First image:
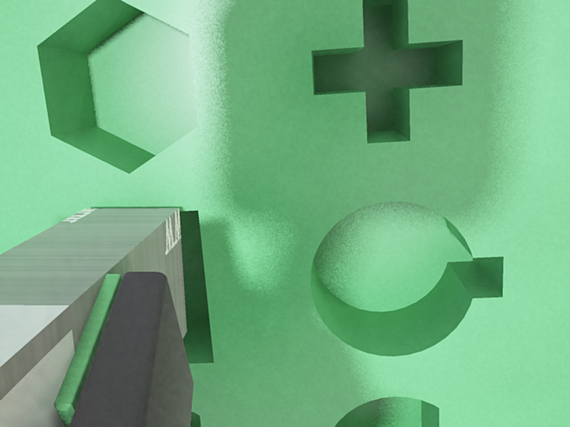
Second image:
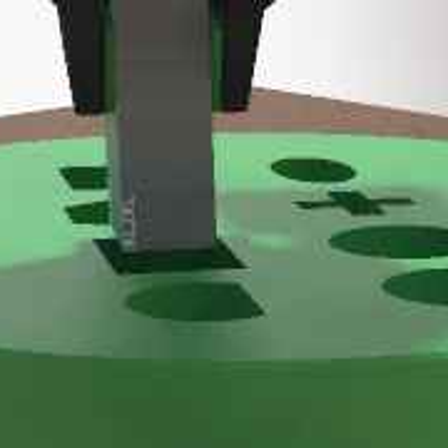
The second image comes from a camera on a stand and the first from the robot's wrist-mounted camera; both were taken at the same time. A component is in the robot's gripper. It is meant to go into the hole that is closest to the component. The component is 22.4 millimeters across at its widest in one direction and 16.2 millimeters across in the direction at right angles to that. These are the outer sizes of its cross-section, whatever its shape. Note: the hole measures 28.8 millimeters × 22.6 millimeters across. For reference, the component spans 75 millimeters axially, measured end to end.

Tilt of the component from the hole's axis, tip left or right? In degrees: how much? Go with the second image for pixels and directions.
0 deg
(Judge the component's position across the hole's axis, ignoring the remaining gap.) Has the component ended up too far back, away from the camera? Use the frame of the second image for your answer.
Yes
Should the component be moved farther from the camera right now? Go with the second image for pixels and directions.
No
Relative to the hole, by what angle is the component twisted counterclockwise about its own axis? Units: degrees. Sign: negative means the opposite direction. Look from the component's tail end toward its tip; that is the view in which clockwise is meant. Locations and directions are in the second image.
-3
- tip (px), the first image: [137, 271]
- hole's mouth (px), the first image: [144, 291]
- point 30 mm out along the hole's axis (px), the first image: [72, 375]
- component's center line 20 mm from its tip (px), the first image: [91, 317]
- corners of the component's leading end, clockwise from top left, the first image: [85, 208], [179, 208], [186, 331], [97, 330]
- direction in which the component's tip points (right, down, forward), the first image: [0.06, -0.23, 0.97]
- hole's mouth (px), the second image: [167, 253]
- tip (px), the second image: [162, 236]
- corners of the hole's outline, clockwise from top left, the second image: [91, 239], [214, 233], [247, 268], [116, 274]
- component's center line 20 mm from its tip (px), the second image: [157, 124]
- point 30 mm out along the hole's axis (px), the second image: [160, 82]
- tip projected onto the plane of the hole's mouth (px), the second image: [162, 247]
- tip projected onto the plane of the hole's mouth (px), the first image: [140, 267]
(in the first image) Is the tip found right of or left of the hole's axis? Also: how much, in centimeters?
0.0 cm
